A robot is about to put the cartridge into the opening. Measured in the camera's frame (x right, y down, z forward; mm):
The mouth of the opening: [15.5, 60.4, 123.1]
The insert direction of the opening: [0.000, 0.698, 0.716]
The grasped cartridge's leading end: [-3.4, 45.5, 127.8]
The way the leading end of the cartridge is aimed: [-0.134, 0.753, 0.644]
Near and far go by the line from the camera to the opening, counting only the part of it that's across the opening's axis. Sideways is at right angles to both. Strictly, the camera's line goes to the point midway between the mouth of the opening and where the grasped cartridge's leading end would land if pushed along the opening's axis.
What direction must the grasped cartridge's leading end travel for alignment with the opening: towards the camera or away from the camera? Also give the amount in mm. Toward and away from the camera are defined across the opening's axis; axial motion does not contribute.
towards, 11.5 mm
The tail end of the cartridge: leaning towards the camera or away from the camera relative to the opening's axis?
away
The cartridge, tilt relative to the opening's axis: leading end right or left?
left
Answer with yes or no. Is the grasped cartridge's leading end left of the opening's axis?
yes
